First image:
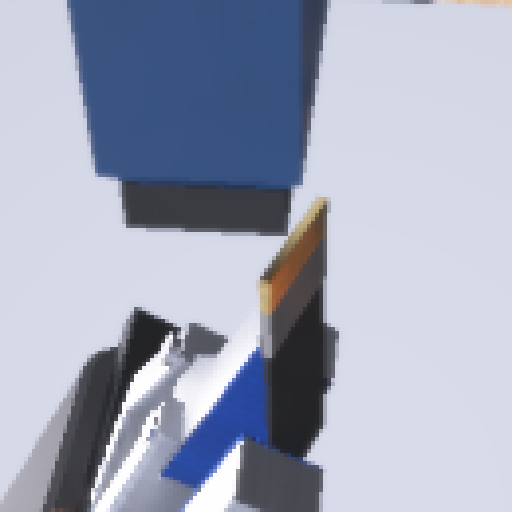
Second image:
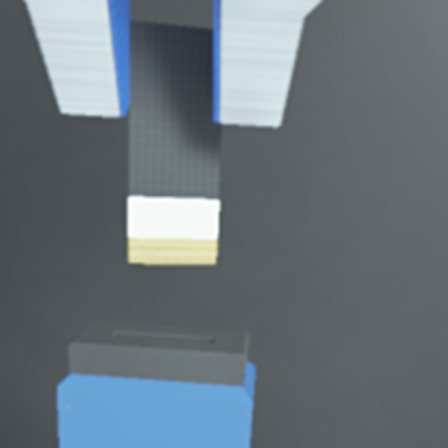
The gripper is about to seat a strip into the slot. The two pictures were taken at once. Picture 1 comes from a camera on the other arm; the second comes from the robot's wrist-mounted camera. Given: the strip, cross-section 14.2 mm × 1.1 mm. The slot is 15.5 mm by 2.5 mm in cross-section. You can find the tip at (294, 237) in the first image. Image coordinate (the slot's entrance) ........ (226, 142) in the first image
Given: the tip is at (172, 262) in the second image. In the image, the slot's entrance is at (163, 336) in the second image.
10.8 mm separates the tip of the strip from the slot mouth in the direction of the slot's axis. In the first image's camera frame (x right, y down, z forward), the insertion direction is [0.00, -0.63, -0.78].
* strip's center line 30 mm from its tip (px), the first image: (297, 442)
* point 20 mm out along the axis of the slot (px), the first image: (236, 306)
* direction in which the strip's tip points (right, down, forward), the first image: [0.00, -0.63, -0.78]
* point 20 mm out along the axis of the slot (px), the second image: (166, 207)
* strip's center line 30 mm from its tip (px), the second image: (177, 56)
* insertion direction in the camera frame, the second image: [-0.06, 0.93, 0.37]
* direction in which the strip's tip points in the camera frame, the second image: [-0.06, 0.93, 0.37]
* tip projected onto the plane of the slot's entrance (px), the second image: (170, 327)
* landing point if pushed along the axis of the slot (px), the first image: (292, 143)
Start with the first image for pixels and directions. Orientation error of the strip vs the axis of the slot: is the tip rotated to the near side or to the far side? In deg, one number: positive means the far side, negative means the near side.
0.0
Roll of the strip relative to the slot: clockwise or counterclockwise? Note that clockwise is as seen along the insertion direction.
counterclockwise
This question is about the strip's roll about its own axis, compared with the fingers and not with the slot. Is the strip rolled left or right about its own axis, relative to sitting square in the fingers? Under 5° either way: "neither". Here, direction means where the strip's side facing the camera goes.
left
